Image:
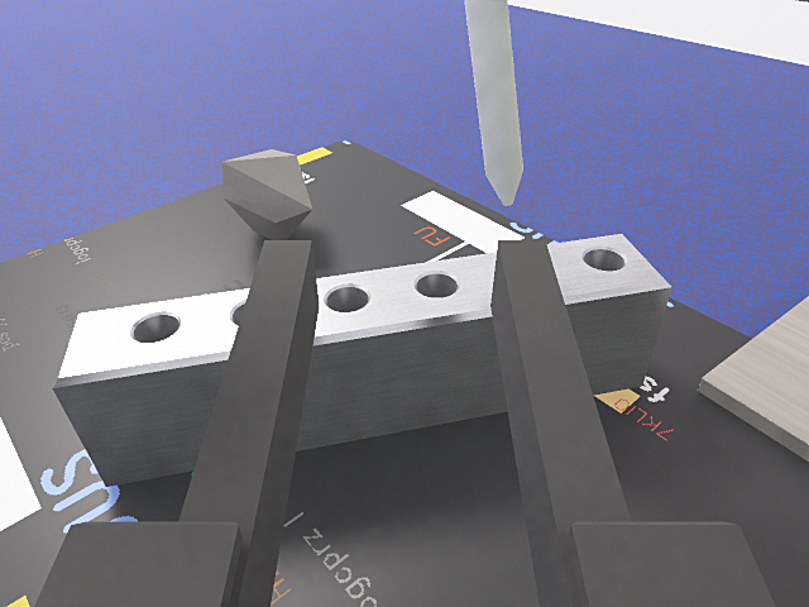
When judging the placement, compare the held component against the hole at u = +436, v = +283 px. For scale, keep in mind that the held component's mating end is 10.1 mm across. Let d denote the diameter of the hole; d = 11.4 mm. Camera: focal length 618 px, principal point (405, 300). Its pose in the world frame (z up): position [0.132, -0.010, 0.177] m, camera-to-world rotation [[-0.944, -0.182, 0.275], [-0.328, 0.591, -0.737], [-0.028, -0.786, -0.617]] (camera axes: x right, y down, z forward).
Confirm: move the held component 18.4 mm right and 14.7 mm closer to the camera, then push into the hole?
Not yet. That move goes the wrong way. Swing the held component's top 10° right and 11° closer to the camera, pivoting on its tip. Move the held component 18.4 mm left and 14.7 mm closer to the camera. Then guide it straight in.
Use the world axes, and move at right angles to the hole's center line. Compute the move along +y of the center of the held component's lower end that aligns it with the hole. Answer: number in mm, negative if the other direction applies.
+18.4
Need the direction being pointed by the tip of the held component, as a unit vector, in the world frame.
[-0.21, 0.15, -0.97]
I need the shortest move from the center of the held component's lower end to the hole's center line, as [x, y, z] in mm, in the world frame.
[14.7, 18.4, 0.0]
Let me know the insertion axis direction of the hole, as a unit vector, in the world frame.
[0.00, 0.00, -1.00]
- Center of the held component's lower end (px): (507, 204)
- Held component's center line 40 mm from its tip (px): (491, 49)
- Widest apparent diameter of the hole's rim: 41 px
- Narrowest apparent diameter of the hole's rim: 24 px
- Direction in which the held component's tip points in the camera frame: [0.18, 0.88, 0.43]
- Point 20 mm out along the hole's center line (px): (437, 221)
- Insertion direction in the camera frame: [0.03, 0.79, 0.62]
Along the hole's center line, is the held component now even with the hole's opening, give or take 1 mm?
No
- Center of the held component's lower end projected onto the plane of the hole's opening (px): (503, 256)
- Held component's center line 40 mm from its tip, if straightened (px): (520, 53)
